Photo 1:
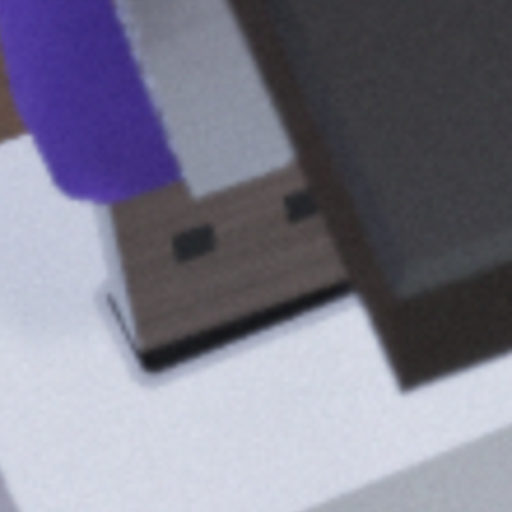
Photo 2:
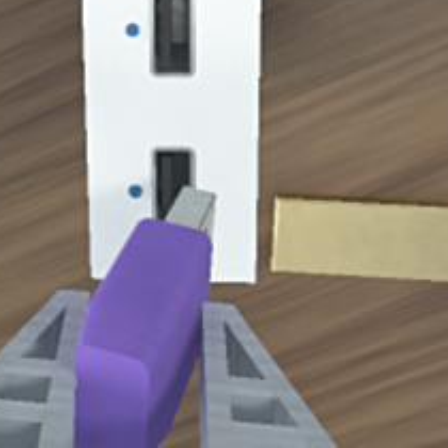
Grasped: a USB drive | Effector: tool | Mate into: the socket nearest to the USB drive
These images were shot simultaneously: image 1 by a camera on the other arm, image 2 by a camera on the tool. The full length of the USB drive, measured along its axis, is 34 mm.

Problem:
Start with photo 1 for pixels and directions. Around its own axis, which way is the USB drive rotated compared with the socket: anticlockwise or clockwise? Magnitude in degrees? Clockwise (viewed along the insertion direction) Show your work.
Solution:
Across its leading end, its midline runs from (123, 323) to (371, 234)
Matched to the socket, that would run from (127, 329) to (368, 229)
So it's rolled about 4° clockwise
Final answer: 4° clockwise
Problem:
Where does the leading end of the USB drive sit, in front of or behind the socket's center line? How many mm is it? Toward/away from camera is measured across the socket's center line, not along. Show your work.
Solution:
Photo 1: leading end at (248, 278), socket at (246, 286)
Photo 2: leading end at (197, 228), socket at (173, 191)
Let g be the gap along the axis, d the offset away from photo 1's camera, and s the offset to the right in photo 1
s ≈ 0.1 mm
In photo 1 it looks 0.3 mm out along the axis: 0.49 g + 0.87 d = 0.3
In photo 2 it looks 4.6 mm out along the axis: 0.48 g - 0.35 d - 0.8 s = 4.6
Solving: g = 7.1 mm, d = -3.6 mm
Final answer: 3.6 mm in front
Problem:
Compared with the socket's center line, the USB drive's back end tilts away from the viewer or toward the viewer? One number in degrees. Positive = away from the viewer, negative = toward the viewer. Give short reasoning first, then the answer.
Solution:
Leading end at (248, 278)
10 mm back along its center line: (220, 121)
If it were straight, that would be at (250, 163)
The difference has a component of 45.8 px away from the viewer
At about 19.7 px/mm, that's 45.8 / 19.7 = 2.3 mm
Its back end leans asin(2.3 / 10) = 13° that way, so its leading end points toward the viewer
Final answer: +13
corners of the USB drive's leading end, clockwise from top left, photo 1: (108, 290), (354, 202), (389, 267), (139, 357)
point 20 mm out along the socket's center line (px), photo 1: (250, 56)
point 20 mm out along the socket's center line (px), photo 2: (171, 274)
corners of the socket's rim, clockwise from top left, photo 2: (154, 150), (191, 150), (191, 231), (155, 230)
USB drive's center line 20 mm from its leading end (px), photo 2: (152, 320)
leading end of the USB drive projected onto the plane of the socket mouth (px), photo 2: (196, 201)
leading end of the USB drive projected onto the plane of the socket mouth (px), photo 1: (247, 354)
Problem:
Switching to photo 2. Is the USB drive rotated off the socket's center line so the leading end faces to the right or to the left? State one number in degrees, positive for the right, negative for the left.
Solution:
+15
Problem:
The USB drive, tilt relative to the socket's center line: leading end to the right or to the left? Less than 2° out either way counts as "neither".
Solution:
right
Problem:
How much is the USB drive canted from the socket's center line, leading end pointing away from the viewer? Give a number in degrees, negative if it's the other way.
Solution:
-1
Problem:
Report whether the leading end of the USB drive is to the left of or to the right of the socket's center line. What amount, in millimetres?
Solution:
3.3 mm right
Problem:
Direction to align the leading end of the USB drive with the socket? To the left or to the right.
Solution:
left
